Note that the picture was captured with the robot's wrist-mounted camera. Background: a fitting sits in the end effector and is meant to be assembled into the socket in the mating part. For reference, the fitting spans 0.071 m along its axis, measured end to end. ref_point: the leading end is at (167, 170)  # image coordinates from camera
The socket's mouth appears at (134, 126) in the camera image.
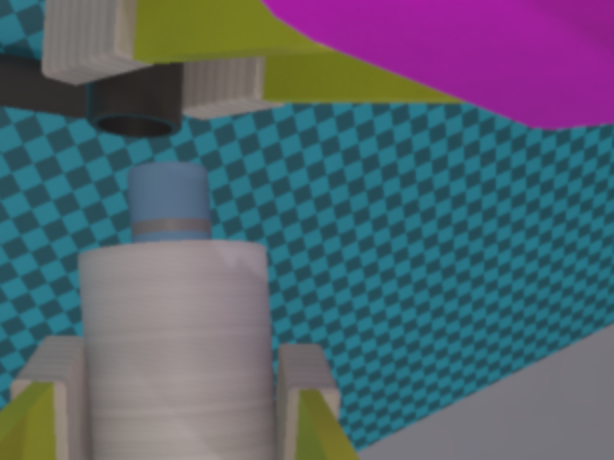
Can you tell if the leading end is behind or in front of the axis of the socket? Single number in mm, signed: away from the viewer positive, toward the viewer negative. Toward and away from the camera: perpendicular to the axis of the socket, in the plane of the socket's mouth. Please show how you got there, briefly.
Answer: Leading end at (167, 170), socket at (134, 126)
Gap along the axis ≈ 10.7 mm
Pushed straight in, it lands at (169, 98)
Its miss has a component of 31.5 px toward the viewer
Scale that way ≈ 1.77 px/mm
Offset = 31.5 / 1.77 = 17.8 mm
=> -17.8

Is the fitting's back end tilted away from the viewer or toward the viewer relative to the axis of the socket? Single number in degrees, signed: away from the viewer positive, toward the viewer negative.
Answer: 0

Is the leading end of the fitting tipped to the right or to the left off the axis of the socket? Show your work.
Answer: Leading end at (167, 170)
30 mm back along its center line: (181, 368)
If it were straight, that would be at (162, 369)
The difference has a component of 18.7 px to the right
At about 6.62 px/mm, that's 18.7 / 6.62 = 2.8 mm
Its back end leans asin(2.8 / 30) = 5° that way, so its leading end points to the left
=> left

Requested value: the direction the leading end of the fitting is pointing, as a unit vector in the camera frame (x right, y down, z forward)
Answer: [-0.06, -1.00, -0.06]

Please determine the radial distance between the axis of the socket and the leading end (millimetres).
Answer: 18.6
